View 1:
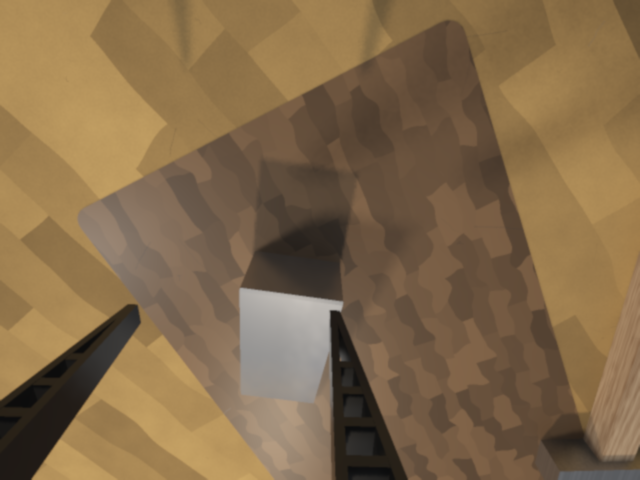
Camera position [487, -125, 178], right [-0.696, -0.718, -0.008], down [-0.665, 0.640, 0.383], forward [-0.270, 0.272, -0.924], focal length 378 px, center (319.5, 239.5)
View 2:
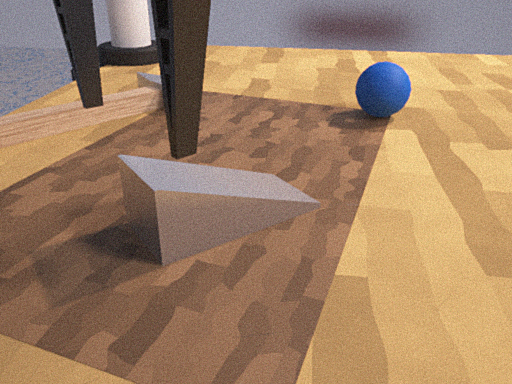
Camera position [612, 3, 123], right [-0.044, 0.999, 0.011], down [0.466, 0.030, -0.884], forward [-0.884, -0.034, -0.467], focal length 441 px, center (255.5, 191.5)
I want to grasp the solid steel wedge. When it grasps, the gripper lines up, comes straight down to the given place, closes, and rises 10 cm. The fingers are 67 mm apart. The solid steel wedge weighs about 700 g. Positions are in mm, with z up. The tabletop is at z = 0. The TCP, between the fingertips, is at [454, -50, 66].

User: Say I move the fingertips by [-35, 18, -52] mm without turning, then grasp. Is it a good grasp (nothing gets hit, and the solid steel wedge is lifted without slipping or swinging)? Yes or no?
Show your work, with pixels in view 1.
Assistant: Open fingertips: [220, 318] and [349, 322]
Their height above the table: 13 mm
Way in: clear.
The fingers overlap it by 16 mm from their tips.
Width at the pads: 45 mm
Once gripped, the pads press on it about 5° from head-on.
Weight: about 700 g
Center of mass: [287, 325], 4 mm horizontally from the middle of where it's gripped
The pads can hold that.
Answer: Yes
